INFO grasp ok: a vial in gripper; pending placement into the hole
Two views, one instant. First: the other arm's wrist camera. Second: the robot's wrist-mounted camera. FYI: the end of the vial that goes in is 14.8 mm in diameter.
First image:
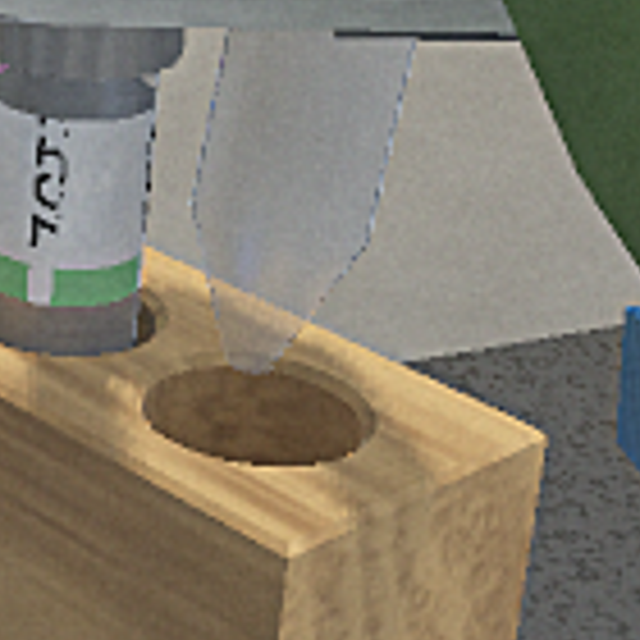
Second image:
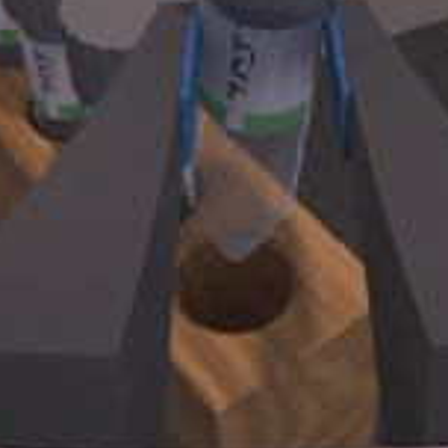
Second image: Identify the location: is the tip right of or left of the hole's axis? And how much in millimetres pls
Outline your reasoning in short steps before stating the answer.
Tip at [234, 251], hole at [233, 279]
Gap along the axis ≈ 2.0 mm
Pushed straight in, it lands at [234, 258]
Its miss has a component of 2.6 px right
Scale that way ≈ 6.64 px/mm
Offset = 2.6 / 6.64 = 0.4 mm
Answer: 0.4 mm right

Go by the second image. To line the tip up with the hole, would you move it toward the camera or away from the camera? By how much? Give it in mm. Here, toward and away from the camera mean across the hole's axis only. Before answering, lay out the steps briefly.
The second image: tip at [234, 251], hole at [233, 279]
The first image: tip at [246, 363], hole at [252, 406]
Let g be the gap along the axis, d the offset away from the second image's camera, and s the offset to the right in the second image
s ≈ 0.4 mm
In the second image it looks 4.3 mm out along the axis: 0.56 g + 0.83 d = 4.3
In the first image it looks 3.5 mm out along the axis: 0.89 g + 0.43 d + 0.14 s = 3.5
Solving: g = 2.0 mm, d = 3.8 mm
Answer: 3.8 mm toward

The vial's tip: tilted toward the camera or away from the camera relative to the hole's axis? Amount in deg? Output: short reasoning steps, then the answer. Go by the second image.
If it were straight, the vial would be seen about 36° from end-on
It's seen about 36° from end-on
Its top leans 36 - 36 = 0°
Answer: 0 degrees

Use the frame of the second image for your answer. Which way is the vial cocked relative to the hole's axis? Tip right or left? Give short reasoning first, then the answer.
Tip at [234, 251]
30 mm back along its center line: [251, 116]
If it were straight, that would be at [227, 117]
The difference has a component of 24.5 px right
At about 7.63 px/mm, that's 24.5 / 7.63 = 3.2 mm
Its top leans asin(3.2 / 30) = 6° that way, so its tip points left
Answer: left
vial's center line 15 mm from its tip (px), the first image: [283, 201]
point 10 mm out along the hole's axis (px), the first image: [264, 298]
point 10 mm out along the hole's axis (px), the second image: [231, 240]
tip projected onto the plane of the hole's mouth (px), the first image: [244, 384]

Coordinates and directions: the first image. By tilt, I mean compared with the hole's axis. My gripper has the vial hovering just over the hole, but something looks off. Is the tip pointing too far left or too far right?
Too far left.

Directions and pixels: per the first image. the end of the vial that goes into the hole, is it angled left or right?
left
